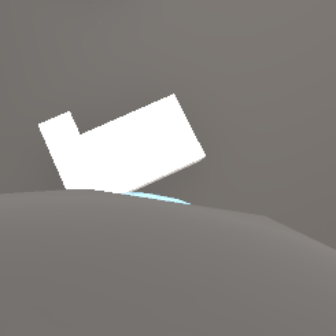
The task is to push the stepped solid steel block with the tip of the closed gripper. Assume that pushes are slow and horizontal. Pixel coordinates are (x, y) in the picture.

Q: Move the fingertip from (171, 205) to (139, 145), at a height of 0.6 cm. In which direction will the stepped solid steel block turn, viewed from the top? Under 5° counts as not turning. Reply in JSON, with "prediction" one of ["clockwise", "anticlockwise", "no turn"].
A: {"prediction": "anticlockwise"}
